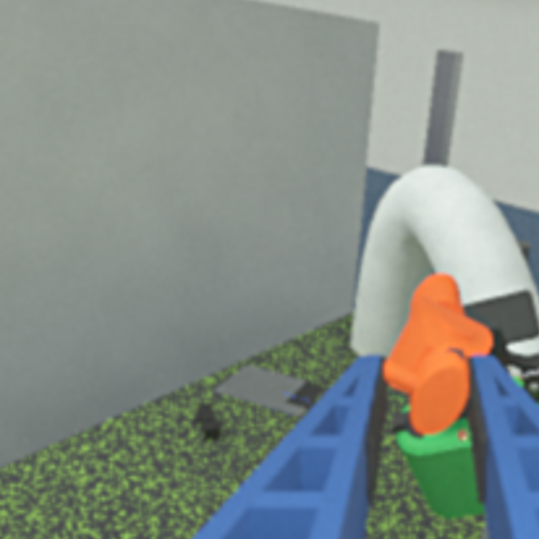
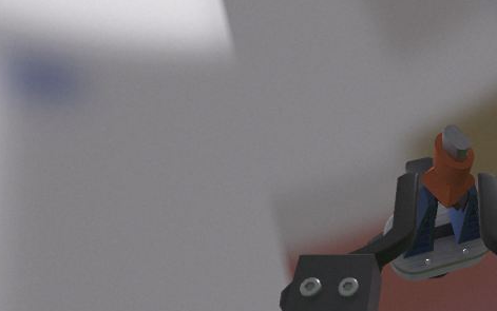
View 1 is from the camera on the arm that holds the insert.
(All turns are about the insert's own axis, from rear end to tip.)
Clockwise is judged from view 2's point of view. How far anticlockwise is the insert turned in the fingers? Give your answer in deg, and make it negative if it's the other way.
27
